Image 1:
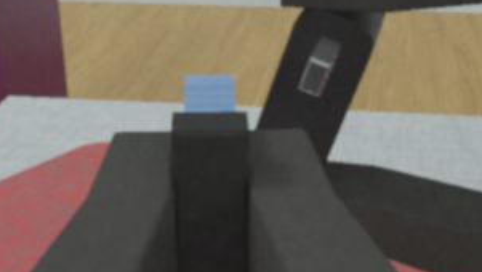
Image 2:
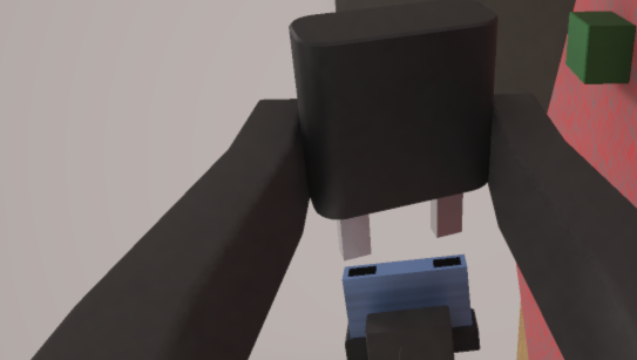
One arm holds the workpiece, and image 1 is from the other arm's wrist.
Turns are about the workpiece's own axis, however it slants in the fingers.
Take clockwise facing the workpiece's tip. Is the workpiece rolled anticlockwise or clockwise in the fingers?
clockwise
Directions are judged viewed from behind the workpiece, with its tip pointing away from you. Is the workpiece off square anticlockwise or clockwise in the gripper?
anticlockwise
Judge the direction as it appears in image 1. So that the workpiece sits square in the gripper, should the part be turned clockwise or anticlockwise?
anticlockwise
